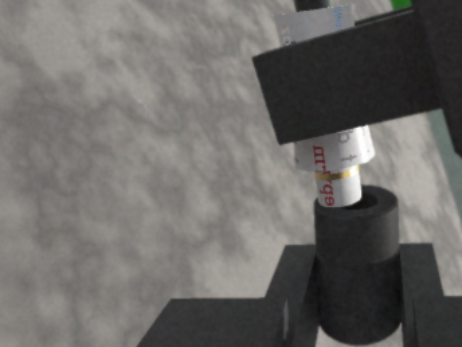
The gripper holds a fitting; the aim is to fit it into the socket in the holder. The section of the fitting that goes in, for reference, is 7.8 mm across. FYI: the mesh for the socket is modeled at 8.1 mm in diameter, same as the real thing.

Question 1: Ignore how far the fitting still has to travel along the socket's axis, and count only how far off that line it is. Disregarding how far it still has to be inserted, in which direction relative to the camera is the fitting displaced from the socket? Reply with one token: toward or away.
toward

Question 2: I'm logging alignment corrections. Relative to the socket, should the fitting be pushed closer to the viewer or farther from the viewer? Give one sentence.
It should be pushed farther from the viewer.

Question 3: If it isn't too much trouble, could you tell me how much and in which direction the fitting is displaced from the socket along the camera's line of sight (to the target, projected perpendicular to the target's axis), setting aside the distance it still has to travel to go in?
1.2 mm toward the camera

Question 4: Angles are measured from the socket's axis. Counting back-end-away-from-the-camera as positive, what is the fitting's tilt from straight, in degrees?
4 degrees

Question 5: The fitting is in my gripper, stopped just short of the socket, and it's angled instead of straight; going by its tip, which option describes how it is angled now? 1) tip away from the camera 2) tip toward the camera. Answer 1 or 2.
2

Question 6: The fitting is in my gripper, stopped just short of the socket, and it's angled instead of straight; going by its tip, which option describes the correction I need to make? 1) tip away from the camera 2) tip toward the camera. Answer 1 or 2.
1

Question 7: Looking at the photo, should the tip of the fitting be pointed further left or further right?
It should be pointed further left.

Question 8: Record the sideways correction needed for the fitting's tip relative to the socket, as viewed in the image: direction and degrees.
Left, 6°

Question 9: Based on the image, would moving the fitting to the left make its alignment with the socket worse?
Yes

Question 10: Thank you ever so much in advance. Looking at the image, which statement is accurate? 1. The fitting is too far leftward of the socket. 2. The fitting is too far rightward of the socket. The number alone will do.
1

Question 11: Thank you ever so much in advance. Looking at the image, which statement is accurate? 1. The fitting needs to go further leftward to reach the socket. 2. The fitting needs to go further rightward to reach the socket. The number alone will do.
2
